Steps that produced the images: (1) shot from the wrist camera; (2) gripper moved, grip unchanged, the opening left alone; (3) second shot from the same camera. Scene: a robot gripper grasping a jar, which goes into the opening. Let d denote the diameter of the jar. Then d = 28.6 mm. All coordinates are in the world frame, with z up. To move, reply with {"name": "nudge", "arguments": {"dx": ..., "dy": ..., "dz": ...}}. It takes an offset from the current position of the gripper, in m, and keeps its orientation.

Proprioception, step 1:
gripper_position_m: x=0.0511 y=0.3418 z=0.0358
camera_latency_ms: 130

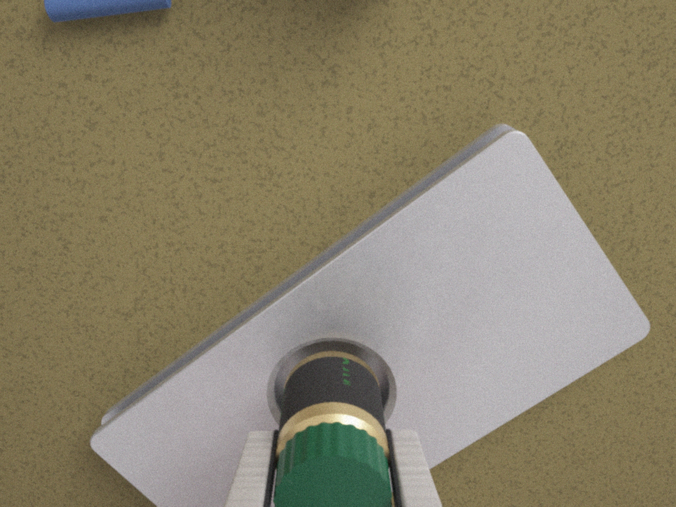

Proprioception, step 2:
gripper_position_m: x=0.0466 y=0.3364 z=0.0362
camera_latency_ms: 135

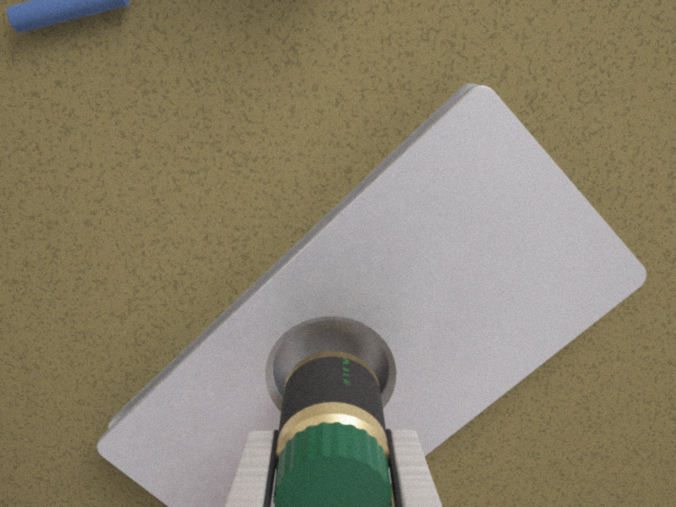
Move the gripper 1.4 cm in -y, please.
{"name": "nudge", "arguments": {"dx": 0.0000, "dy": -0.0140, "dz": 0.0000}}
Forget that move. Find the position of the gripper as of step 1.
x=0.0511 y=0.3418 z=0.0358
